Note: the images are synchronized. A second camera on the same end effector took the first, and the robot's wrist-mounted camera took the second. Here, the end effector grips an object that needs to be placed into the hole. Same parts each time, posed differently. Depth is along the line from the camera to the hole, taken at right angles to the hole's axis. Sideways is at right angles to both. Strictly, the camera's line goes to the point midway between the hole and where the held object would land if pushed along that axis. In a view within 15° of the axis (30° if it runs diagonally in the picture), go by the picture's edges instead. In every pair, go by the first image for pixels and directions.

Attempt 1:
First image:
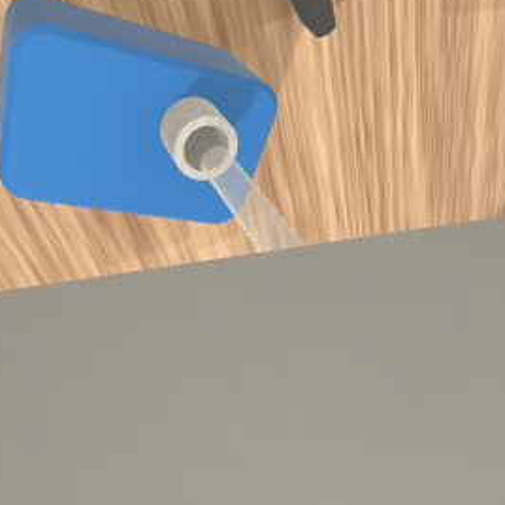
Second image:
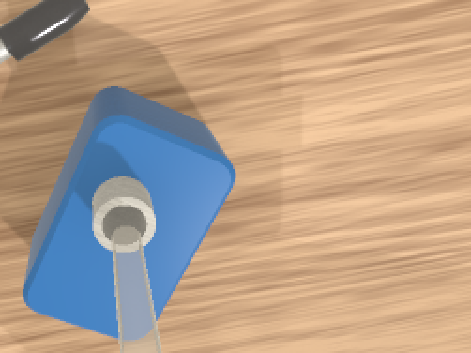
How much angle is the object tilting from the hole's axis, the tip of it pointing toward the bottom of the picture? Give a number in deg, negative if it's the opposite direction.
0.0

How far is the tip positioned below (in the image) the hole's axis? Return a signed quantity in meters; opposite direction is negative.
0.0000

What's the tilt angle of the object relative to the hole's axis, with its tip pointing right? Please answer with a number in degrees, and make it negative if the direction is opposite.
0.0
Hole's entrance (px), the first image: (206,149)
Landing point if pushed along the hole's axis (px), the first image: (206,149)
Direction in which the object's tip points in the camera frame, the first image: [-0.34, -0.61, 0.72]

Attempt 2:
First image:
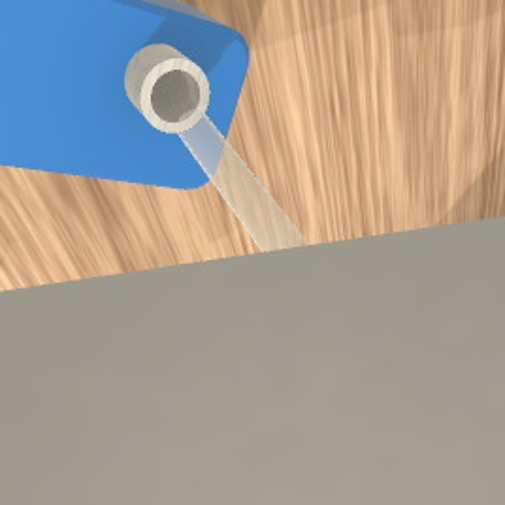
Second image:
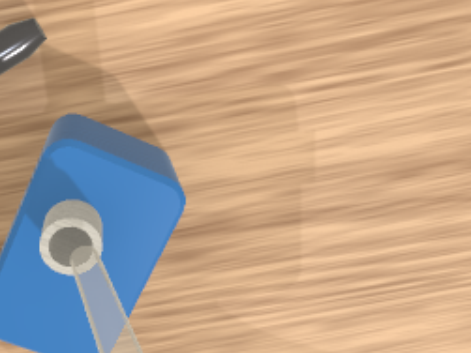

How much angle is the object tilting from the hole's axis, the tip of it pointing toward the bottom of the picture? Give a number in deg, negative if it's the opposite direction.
-10.8

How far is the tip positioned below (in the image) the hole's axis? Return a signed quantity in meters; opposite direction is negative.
0.0037

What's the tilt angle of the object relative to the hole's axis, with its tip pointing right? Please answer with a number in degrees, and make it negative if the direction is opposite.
-2.2
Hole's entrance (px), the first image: (175,97)
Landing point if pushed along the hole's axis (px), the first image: (180,113)
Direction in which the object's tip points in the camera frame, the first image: [-0.43, -0.70, 0.57]

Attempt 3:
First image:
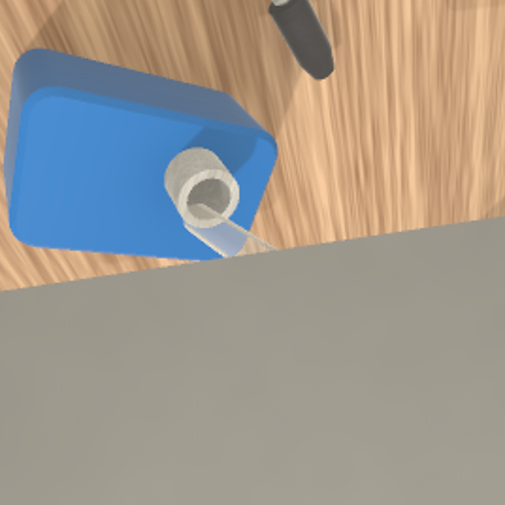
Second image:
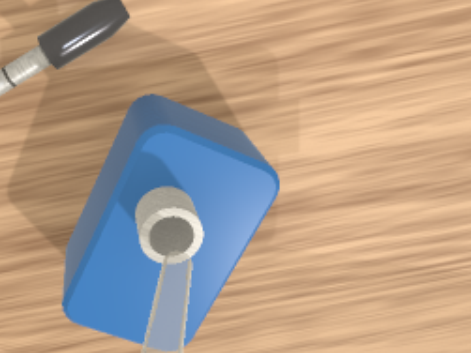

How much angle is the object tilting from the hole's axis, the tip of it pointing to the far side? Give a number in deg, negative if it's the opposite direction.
9.3

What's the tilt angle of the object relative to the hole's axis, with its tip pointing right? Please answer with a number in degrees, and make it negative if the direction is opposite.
-11.7
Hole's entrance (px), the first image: (209,199)
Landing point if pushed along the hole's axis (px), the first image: (190,207)
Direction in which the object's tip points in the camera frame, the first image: [-0.43, -0.38, 0.82]
